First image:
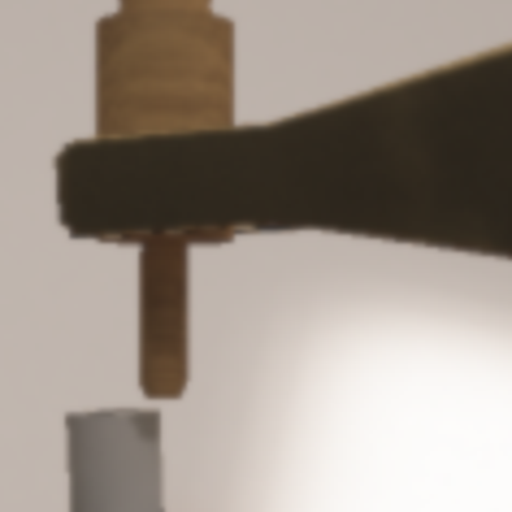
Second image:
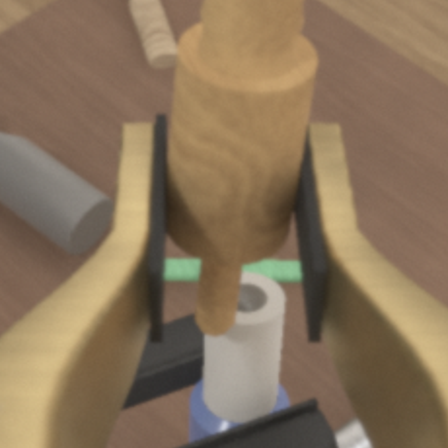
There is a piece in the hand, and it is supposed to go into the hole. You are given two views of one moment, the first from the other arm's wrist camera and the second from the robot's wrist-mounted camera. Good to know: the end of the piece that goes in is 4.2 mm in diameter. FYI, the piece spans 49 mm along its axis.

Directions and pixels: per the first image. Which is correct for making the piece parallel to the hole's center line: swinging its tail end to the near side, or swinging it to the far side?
Near side
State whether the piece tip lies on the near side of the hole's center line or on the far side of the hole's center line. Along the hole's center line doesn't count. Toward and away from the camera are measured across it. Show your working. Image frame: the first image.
The first image: leading end at [163, 399], hole at [112, 411]
The second image: leading end at [214, 326], hole at [245, 297]
Let g be the gap along the axis, d the offset away from the first image's camera, and s the offset to the right in the first image
s ≈ 4.4 mm
In the first image it looks 0.8 mm out along the axis: 1.0 g + 0.06 d = 0.8
In the second image it looks -3.0 mm across the axis (right is positive): 0.93 d + 0.37 s = -3.0
Solving: g = 1.1 mm, d = -5.0 mm
=> Near side
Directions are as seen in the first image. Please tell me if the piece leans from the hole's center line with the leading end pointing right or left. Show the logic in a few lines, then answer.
Leading end at [163, 399]
30 mm back along its center line: [165, 54]
If it were straight, that would be at [147, 51]
The difference has a component of 17.8 px right
At about 11.64 px/mm, that's 17.8 / 11.64 = 1.5 mm
Its tail end leans asin(1.5 / 30) = 3° that way, so its leading end points left
=> Left
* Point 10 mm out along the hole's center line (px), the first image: [107, 299]
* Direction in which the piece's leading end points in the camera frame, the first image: [-0.01, 1.00, 0.08]
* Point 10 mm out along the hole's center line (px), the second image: [249, 223]
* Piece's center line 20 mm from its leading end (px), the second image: [233, 170]
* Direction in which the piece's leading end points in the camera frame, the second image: [-0.08, 0.79, 0.61]
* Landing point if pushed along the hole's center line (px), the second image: [213, 334]
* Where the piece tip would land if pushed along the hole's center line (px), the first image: [163, 413]
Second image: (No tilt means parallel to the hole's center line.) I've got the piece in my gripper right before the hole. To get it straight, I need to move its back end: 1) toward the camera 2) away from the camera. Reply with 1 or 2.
2
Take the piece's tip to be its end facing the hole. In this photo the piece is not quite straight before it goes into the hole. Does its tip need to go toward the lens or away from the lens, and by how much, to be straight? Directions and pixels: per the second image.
Toward the lens, 2°
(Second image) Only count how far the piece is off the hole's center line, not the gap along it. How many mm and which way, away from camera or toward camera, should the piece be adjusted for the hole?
5.9 mm away from the camera.
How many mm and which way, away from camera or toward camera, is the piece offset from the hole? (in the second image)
5.9 mm toward the camera.
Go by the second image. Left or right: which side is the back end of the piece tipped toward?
Right
